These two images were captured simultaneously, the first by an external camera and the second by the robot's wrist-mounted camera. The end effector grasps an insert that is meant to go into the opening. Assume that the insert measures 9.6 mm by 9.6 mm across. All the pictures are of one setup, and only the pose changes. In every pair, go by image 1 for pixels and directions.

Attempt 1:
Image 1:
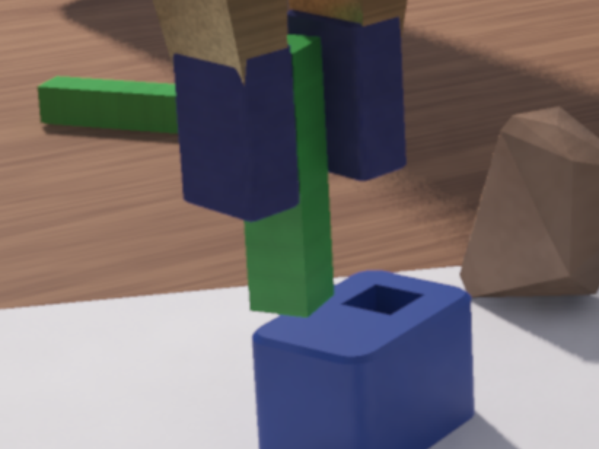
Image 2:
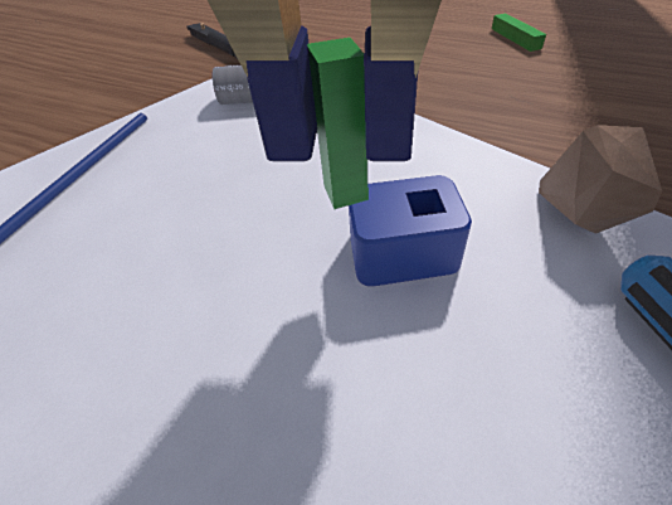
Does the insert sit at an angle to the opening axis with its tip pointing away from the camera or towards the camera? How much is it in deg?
0 degrees
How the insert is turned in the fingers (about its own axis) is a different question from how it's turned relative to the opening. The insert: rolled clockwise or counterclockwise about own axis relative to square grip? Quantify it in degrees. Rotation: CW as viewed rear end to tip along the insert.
Counterclockwise, 22 degrees
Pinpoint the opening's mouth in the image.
(382, 299)
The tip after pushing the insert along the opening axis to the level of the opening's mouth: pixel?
(295, 350)
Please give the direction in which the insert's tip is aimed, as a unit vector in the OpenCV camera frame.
[0.02, 0.97, 0.25]

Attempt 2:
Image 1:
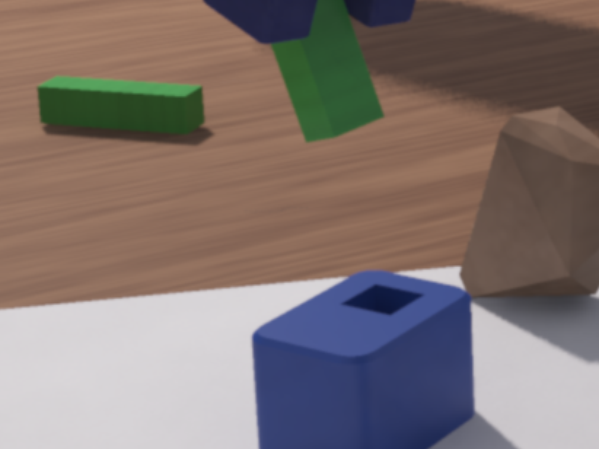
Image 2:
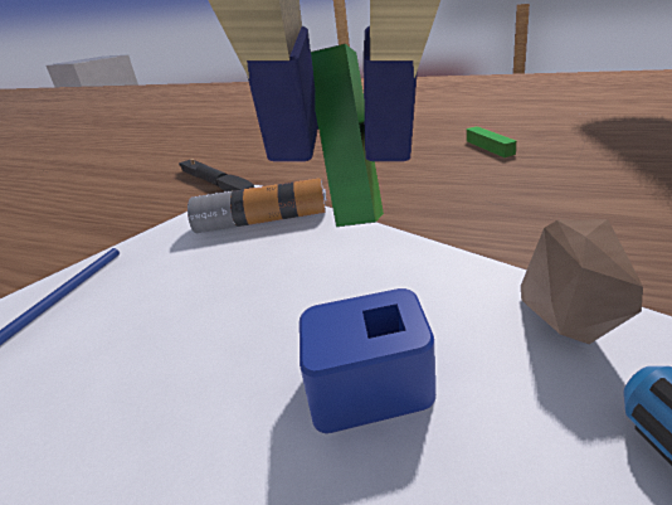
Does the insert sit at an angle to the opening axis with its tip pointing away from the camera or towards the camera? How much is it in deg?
Towards, 11 degrees
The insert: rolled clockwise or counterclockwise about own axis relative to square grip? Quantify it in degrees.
Clockwise, 12 degrees
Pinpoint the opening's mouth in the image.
(382, 299)
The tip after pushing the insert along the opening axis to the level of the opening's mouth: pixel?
(353, 300)
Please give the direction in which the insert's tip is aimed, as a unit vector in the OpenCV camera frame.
[0.33, 0.94, 0.08]
